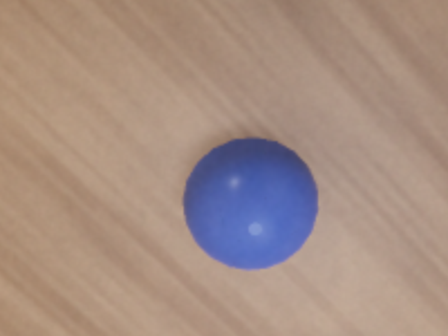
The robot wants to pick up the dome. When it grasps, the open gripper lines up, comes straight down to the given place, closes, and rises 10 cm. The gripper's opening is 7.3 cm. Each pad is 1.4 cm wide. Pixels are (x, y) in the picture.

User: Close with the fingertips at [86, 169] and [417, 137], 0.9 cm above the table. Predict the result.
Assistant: It slips out as the fingers close.
